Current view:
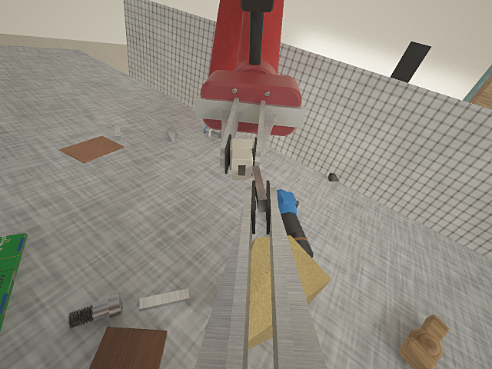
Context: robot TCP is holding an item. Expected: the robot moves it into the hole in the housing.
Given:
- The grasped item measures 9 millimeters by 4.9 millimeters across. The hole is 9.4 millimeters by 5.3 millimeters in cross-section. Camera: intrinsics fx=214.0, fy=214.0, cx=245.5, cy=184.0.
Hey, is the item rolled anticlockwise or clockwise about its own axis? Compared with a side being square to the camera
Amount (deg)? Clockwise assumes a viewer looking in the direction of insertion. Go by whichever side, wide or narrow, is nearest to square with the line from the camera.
8.6° clockwise

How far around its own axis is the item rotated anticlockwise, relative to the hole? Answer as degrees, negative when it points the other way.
5.9

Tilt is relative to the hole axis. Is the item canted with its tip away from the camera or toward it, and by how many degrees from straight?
Tip away from the camera, 9.6°

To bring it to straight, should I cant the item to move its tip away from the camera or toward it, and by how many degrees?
Tip toward the camera, 9.6°

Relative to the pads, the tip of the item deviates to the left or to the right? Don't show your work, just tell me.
left

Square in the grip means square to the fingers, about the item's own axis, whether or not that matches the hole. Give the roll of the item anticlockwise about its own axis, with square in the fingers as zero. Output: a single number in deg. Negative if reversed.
1.0

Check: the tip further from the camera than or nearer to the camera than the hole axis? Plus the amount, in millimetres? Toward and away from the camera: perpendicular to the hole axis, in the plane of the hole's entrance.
0.9 mm further

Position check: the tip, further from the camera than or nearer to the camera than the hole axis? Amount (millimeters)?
0.9 mm further

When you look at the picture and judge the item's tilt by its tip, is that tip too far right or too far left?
The tip is too far left.

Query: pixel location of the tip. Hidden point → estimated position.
(255, 171)

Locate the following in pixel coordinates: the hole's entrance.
(241, 170)

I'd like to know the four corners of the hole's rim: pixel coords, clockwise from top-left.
(238, 165), (245, 165), (245, 175), (237, 175)

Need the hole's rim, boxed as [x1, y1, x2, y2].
[237, 165, 245, 175]

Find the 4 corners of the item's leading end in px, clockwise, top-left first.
(252, 166), (258, 165), (259, 176), (252, 177)

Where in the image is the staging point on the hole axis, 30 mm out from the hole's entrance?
(242, 200)

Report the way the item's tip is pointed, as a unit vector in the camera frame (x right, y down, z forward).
[-0.06, -0.53, 0.85]

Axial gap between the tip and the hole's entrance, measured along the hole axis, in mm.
1.3 mm

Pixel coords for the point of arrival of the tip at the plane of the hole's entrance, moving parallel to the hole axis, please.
(255, 170)
